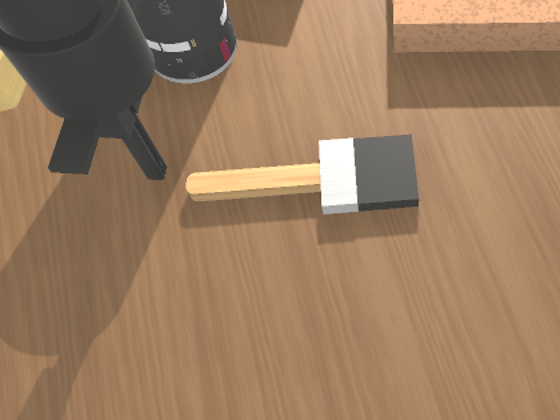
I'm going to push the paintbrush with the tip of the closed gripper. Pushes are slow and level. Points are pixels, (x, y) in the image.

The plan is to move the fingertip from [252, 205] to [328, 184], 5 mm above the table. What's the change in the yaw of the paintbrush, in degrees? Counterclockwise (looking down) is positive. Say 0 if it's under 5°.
0
